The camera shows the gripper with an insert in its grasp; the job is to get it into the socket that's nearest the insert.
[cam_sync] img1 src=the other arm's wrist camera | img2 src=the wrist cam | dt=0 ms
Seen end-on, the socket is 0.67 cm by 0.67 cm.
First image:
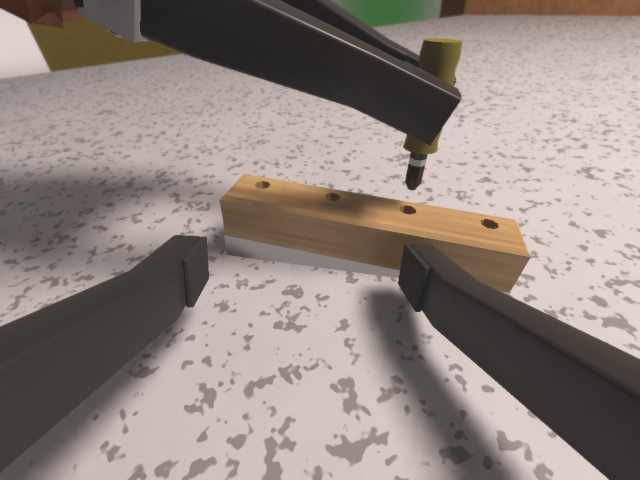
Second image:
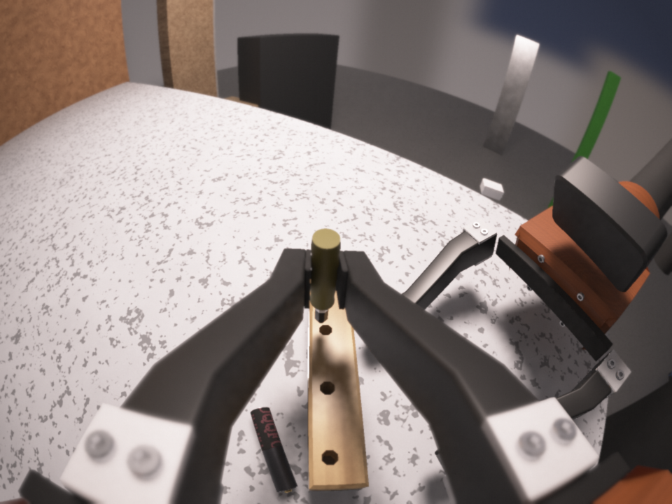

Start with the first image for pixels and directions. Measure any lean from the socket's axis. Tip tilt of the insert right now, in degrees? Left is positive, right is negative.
-2°
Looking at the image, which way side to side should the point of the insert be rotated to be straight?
Left
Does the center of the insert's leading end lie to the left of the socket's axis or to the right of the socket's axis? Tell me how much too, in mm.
1 mm left
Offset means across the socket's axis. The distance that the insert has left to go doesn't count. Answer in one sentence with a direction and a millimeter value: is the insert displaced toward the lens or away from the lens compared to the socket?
It is displaced 3 mm away from the lens.
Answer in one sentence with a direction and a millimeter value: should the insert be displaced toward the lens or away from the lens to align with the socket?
It should be displaced 3 mm toward the lens.
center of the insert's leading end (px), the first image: (411, 188)
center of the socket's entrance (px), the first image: (407, 209)
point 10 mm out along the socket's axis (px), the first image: (413, 188)
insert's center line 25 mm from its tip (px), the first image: (424, 127)
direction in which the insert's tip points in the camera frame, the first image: [-0.02, 0.79, 0.61]
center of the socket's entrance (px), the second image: (325, 329)
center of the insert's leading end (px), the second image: (320, 320)
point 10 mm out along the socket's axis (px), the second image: (326, 318)
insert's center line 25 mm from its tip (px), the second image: (323, 287)
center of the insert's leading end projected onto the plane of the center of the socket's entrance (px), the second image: (320, 330)
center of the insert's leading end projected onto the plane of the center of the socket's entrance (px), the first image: (407, 206)
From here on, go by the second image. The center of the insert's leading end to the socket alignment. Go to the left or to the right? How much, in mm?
3 mm right
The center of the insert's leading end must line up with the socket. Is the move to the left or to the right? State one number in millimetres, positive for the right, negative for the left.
3
